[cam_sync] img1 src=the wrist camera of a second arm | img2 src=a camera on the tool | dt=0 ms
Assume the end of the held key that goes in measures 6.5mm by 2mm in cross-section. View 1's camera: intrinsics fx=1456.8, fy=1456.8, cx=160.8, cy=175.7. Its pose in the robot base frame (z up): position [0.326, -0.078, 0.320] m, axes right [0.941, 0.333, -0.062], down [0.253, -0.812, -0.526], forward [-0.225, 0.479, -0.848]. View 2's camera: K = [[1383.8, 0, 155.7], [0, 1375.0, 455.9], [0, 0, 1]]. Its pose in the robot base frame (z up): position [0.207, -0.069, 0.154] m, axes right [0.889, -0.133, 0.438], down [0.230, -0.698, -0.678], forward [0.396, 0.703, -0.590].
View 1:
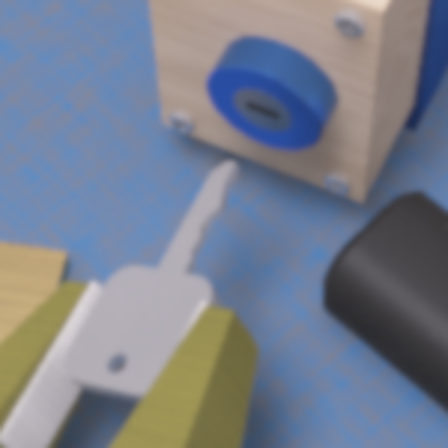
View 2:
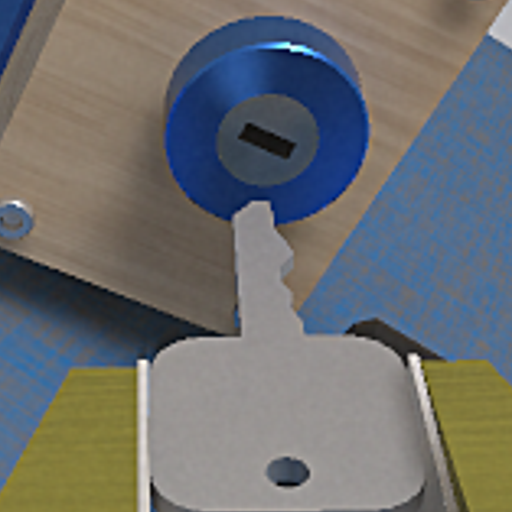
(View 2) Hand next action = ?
Roll the held key 27.0° clockwise, as seen from its rear end. Shift the held key 2.0 mm right and 2.0 mm toward the camera. Then guide it straight in.
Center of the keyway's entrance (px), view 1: (262, 110)
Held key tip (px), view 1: (233, 164)
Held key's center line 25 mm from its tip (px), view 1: (174, 270)
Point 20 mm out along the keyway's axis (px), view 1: (216, 190)
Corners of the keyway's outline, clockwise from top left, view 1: (246, 100), (278, 112), (278, 120), (246, 107)
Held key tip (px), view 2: (259, 209)
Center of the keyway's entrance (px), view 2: (267, 141)
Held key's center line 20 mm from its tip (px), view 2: (269, 312)
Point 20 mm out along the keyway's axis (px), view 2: (279, 228)
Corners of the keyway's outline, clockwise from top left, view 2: (247, 121), (297, 143), (287, 160), (237, 138)
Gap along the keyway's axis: 12.0 mm
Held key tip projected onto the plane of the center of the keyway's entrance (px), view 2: (253, 157)
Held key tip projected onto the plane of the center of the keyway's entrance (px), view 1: (260, 117)
